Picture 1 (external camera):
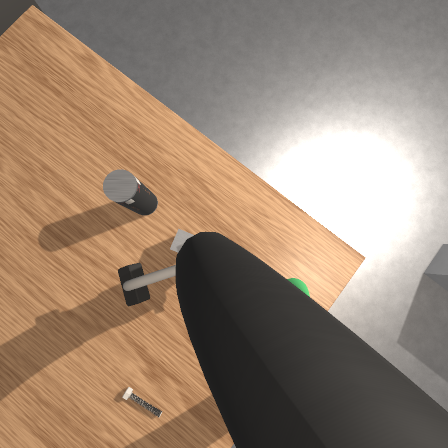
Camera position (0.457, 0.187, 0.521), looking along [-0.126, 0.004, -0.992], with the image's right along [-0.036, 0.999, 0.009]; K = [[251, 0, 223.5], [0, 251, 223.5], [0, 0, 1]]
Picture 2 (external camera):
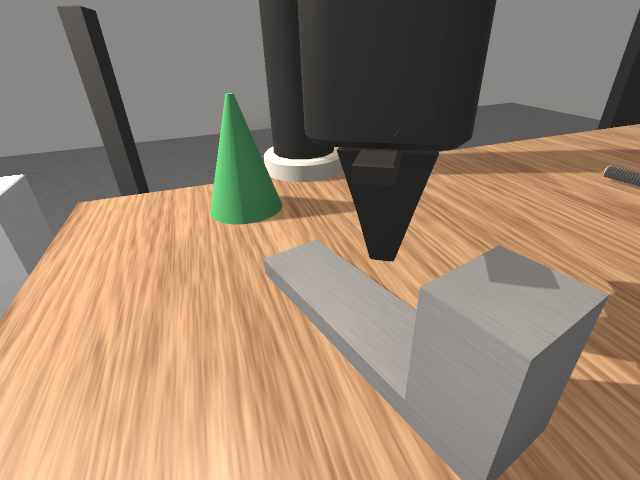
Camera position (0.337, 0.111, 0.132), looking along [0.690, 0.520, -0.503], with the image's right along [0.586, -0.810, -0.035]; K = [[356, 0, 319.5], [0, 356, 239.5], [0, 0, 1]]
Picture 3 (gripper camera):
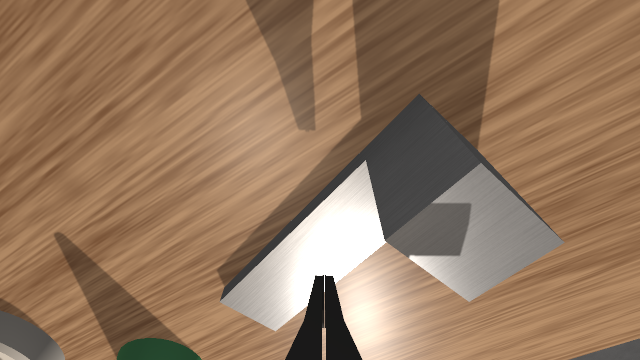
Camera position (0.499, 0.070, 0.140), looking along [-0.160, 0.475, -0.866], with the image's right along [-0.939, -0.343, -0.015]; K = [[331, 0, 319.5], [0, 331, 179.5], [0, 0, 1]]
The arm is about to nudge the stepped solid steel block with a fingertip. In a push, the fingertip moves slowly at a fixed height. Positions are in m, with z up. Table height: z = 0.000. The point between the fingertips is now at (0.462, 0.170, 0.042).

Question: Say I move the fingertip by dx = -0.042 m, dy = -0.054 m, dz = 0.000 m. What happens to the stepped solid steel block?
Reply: It slides along with almost no turn.

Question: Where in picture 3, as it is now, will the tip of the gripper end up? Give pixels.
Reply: (485, 213)

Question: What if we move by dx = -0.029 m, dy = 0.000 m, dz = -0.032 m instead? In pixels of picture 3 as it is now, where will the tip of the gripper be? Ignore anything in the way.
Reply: (376, 249)

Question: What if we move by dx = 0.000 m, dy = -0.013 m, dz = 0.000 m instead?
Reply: (335, 263)

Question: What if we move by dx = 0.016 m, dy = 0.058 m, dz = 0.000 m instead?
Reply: (252, 352)

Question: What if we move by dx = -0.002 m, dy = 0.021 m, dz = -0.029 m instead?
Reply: (314, 268)
